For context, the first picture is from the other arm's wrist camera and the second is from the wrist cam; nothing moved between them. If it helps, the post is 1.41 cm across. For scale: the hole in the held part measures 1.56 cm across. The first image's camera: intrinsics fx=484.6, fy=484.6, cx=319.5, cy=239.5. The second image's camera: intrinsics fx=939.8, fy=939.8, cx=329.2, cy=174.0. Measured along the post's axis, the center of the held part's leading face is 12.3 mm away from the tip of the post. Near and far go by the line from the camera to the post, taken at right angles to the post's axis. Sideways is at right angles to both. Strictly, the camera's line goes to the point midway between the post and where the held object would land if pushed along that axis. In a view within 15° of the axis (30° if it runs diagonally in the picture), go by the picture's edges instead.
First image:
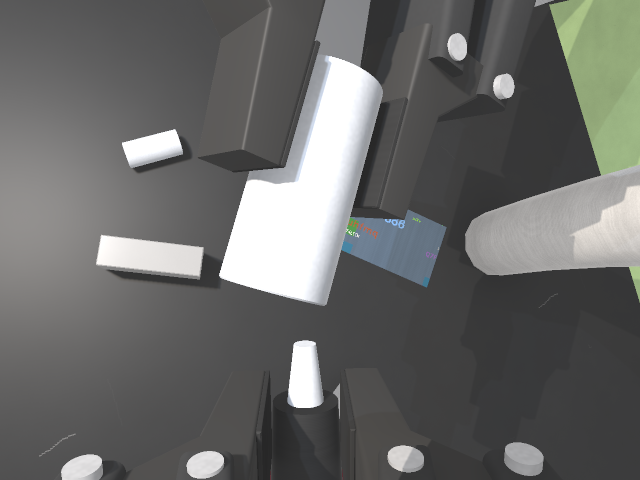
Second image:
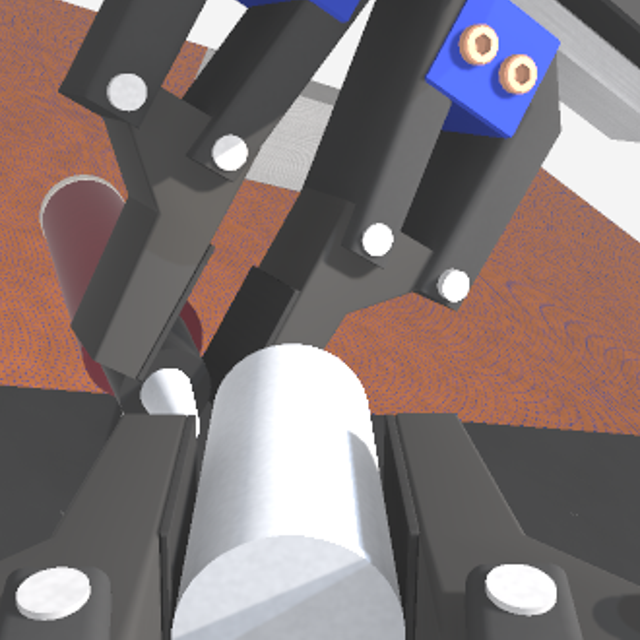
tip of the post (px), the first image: [304, 343]
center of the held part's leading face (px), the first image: [272, 291]
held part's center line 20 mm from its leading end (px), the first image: [304, 178]
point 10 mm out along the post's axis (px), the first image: [304, 292]
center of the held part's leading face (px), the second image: [290, 416]
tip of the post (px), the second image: [183, 429]
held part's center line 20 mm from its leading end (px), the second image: [290, 511]
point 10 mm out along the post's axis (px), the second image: [202, 468]
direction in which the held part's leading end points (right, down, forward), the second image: [-0.04, -0.22, 0.98]
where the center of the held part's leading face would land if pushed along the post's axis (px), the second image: [260, 373]
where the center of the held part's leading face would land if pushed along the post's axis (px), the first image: [274, 363]
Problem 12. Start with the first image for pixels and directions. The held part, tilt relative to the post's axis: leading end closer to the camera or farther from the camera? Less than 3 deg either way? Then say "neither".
closer
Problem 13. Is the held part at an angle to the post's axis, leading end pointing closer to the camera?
yes
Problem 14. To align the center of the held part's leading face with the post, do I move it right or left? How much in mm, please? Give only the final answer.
5.6 mm right
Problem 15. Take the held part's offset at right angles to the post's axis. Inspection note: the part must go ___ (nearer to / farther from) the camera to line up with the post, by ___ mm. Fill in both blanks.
Farther from, 10.5 mm
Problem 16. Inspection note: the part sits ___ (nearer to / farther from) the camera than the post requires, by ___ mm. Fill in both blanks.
Nearer to, 10.5 mm
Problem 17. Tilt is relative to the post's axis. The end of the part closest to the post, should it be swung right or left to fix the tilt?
It should be swung right.
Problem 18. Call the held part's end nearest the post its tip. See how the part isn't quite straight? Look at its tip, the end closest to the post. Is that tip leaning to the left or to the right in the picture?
Left
